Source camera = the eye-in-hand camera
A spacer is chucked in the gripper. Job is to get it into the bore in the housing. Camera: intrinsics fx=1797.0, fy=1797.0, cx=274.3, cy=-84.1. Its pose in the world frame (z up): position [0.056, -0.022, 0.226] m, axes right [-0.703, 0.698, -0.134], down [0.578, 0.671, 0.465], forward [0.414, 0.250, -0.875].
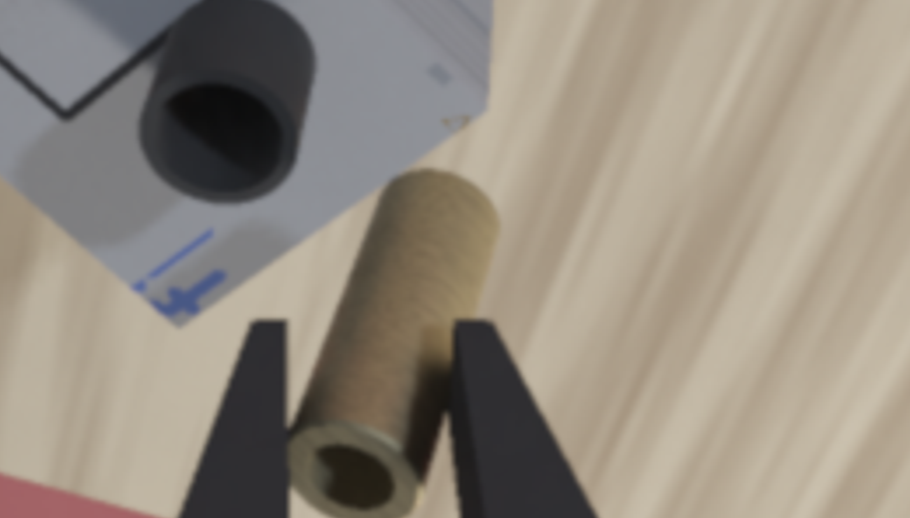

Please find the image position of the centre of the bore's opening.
[218, 138]
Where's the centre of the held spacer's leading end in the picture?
[438, 218]
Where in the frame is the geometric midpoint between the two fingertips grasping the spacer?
[368, 367]
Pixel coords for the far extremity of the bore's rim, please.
[210, 191]
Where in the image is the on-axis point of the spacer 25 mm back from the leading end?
[363, 437]
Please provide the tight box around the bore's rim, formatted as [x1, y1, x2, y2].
[153, 82, 283, 192]
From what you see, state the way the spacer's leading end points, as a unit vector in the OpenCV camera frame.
[0.29, -0.50, 0.82]
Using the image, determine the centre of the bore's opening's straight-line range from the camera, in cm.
15.3 cm
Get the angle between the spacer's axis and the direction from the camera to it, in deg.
42°
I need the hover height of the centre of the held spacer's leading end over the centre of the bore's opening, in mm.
1.0 mm
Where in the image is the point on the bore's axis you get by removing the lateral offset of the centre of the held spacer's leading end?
[216, 145]
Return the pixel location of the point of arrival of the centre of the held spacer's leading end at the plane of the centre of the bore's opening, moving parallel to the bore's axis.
[438, 211]
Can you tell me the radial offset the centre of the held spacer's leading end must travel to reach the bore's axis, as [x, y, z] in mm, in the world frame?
[9.4, -17.3, 0.0]
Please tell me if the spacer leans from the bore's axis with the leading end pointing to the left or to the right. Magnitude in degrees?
Right, 9°
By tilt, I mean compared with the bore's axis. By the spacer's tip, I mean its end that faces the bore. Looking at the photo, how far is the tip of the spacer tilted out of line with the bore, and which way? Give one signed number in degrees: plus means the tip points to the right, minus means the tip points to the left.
9°
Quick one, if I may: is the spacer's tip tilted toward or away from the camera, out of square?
Toward
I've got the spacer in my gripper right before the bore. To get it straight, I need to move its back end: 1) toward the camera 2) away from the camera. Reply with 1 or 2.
1
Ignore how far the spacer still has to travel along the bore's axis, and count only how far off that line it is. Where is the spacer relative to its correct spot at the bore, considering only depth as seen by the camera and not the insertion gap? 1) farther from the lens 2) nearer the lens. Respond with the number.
1
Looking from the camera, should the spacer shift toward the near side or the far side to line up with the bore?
Near side
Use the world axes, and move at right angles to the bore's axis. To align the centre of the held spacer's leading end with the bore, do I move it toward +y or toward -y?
-y
